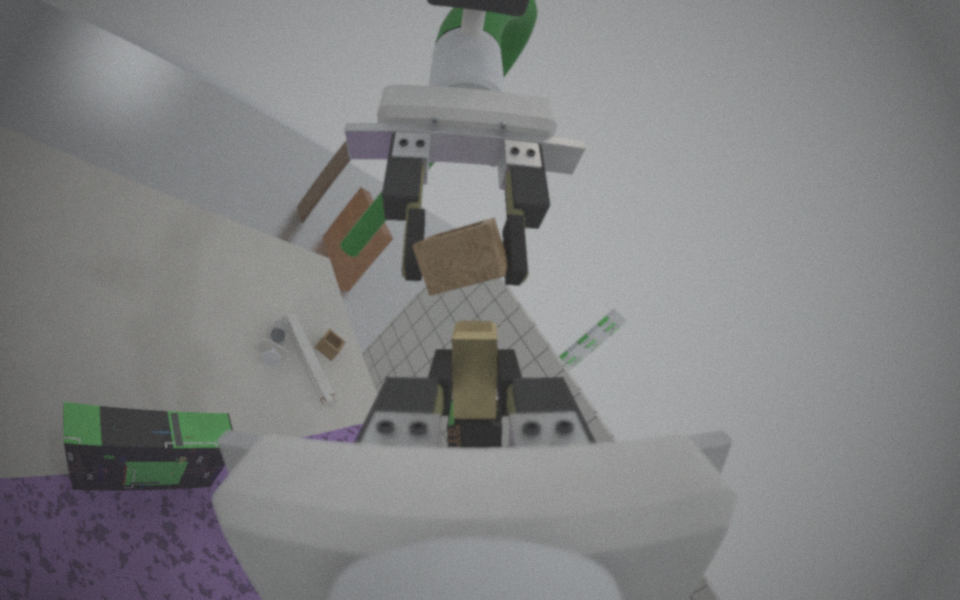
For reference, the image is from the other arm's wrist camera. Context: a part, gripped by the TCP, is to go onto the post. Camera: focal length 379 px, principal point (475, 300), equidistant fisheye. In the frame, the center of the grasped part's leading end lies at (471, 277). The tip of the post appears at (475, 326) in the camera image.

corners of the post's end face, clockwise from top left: (459, 320), (491, 320), (492, 331), (457, 331)
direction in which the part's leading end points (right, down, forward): [0.28, 0.93, 0.25]
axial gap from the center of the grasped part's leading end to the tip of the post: 1.45 cm
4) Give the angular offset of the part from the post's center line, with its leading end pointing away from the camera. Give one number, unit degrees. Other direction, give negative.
-0.8
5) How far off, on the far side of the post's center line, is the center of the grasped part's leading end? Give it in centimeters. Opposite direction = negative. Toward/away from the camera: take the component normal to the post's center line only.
1.93
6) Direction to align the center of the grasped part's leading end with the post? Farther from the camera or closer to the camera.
closer
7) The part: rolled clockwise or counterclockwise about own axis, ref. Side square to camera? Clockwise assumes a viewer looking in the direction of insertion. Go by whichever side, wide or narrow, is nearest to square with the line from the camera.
clockwise
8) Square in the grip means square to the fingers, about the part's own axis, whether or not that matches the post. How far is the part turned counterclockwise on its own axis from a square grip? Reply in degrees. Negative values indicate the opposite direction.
-13.7
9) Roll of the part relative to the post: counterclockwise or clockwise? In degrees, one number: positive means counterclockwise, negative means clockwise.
-5.5
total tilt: 16.4°
